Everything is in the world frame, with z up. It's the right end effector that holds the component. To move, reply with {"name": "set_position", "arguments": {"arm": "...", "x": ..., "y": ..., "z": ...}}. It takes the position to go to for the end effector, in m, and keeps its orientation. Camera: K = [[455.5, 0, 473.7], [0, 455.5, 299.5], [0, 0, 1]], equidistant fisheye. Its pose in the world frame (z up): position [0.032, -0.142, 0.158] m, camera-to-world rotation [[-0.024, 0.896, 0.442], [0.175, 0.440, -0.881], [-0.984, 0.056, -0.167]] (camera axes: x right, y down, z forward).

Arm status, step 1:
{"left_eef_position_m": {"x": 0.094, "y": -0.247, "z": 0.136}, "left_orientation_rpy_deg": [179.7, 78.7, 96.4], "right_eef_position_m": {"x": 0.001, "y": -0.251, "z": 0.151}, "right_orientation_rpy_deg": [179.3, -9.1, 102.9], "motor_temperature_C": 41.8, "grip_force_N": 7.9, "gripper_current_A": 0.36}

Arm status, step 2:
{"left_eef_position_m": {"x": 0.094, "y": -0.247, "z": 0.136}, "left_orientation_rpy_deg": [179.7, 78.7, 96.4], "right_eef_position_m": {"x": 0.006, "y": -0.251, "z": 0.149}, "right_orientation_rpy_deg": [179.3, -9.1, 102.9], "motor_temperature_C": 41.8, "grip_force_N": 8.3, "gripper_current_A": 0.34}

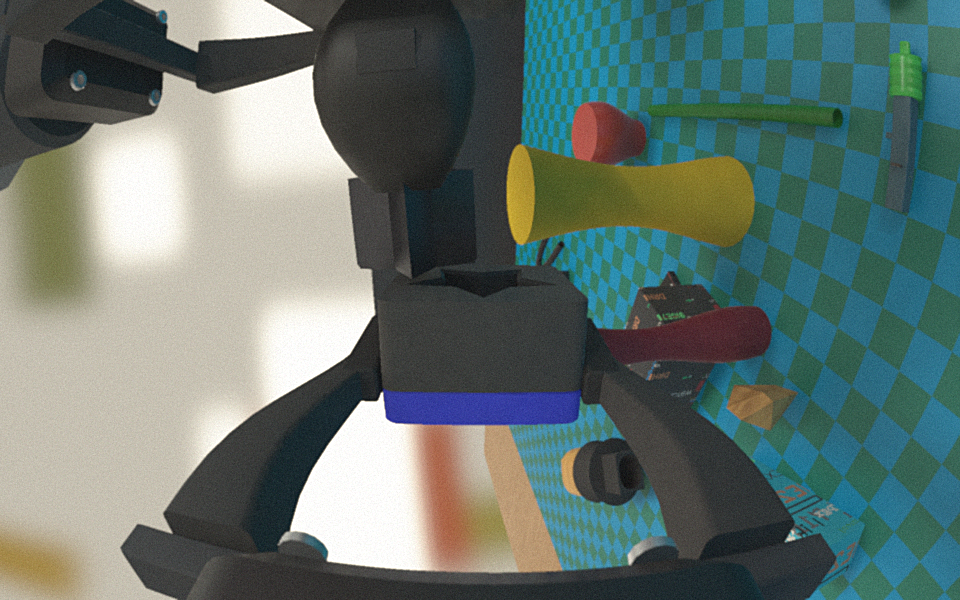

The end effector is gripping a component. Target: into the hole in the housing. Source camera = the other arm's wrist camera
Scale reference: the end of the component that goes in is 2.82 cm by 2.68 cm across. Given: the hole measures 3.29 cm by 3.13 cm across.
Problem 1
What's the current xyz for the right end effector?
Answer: {"x": 0.006, "y": -0.251, "z": 0.149}

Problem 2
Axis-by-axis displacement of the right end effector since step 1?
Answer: {"x": 0.005, "y": 0.000, "z": -0.002}
